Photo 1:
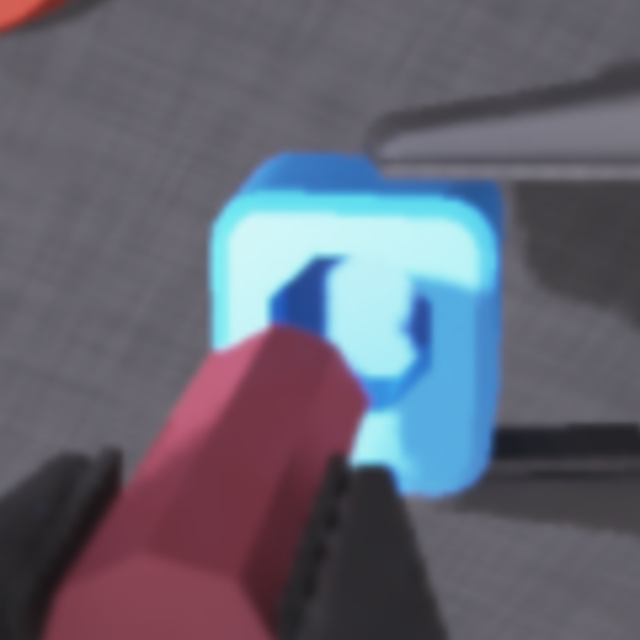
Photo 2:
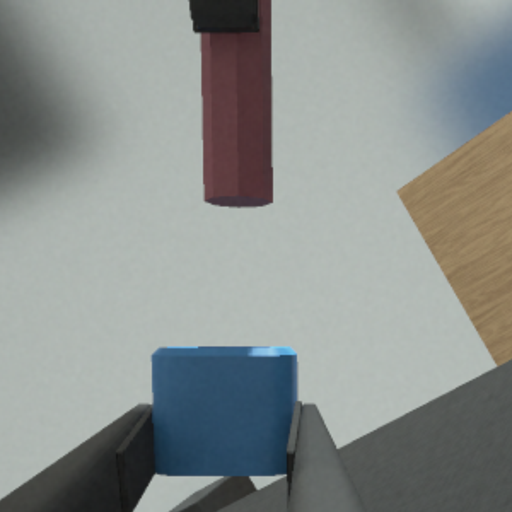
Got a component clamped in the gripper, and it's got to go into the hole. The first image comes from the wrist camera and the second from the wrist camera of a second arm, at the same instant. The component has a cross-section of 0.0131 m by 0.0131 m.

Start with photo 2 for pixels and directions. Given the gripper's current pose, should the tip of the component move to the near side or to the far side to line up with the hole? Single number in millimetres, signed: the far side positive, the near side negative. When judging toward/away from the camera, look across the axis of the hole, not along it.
-2

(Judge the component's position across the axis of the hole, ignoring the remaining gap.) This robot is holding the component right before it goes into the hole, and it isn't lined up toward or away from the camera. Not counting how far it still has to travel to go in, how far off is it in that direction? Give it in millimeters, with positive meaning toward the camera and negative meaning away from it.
-2 mm
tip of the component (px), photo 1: (283, 408)
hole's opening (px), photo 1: (349, 334)
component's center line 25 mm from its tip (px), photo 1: (239, 499)
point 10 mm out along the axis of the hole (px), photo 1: (338, 360)
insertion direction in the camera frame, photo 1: [0.00, -0.30, 0.96]
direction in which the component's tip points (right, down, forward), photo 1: [0.00, -0.30, 0.96]
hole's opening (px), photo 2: (235, 346)
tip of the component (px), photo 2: (238, 202)
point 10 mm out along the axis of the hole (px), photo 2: (234, 298)
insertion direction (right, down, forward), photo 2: [0.00, 0.99, 0.11]
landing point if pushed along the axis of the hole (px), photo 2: (240, 346)
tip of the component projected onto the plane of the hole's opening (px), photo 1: (322, 324)
